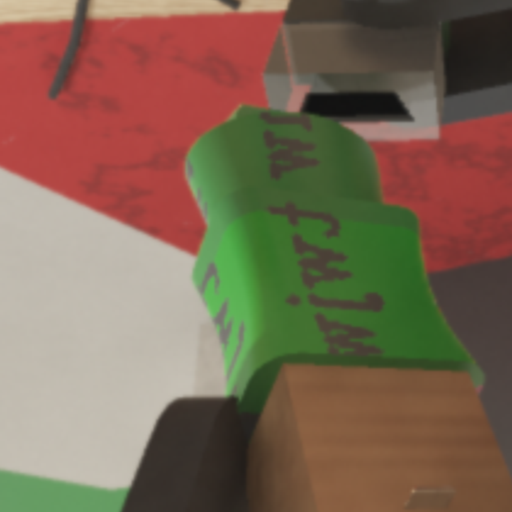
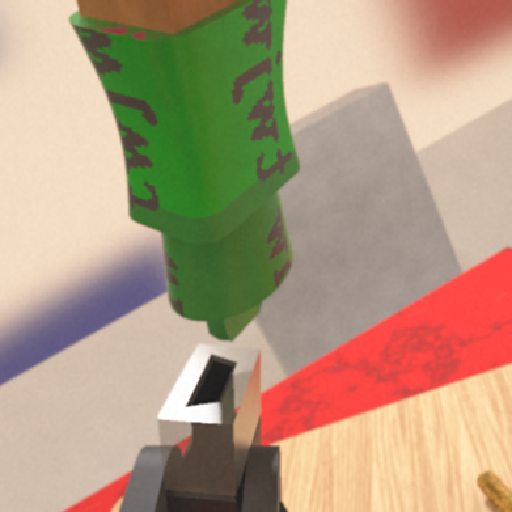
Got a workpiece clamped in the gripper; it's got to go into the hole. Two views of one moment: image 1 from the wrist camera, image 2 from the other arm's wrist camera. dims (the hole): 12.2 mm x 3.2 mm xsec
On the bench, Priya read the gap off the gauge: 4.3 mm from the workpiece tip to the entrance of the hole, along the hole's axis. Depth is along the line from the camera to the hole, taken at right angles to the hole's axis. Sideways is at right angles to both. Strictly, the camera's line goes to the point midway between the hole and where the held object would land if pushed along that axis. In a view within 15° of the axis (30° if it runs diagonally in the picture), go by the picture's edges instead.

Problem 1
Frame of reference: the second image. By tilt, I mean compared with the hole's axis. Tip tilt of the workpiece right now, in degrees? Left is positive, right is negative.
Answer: -6°

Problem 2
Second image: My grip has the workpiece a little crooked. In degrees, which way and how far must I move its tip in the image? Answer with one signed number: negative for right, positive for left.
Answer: 6°

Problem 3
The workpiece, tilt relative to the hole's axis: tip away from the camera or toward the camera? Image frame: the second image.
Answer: Away

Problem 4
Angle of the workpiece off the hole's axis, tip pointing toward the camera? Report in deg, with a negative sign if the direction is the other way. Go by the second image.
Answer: -19

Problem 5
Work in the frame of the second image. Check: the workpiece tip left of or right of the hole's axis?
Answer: Right

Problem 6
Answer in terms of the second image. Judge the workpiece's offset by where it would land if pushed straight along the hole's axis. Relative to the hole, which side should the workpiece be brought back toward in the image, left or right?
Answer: Left

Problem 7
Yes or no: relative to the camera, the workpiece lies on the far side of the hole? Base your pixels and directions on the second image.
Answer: Yes

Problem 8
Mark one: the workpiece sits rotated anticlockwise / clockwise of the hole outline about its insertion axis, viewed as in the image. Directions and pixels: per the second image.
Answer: clockwise

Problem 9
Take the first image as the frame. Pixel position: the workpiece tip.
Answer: (269, 115)

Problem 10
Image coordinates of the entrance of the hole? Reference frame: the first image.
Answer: (353, 107)

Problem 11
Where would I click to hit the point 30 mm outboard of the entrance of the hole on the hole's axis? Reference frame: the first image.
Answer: (311, 292)

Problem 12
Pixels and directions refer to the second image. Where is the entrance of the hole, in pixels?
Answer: (214, 379)

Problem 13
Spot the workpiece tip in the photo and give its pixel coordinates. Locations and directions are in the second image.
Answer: (241, 324)

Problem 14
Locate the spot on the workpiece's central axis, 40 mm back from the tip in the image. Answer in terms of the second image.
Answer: (191, 34)

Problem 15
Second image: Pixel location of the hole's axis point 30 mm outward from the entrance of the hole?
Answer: (202, 152)

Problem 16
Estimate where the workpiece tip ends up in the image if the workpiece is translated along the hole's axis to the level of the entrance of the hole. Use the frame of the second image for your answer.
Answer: (242, 351)

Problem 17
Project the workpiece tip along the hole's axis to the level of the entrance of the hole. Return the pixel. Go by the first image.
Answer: (276, 93)

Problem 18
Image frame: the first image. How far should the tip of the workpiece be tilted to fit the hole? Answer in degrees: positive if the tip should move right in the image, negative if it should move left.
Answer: +19°

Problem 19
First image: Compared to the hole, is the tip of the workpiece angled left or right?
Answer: Left.
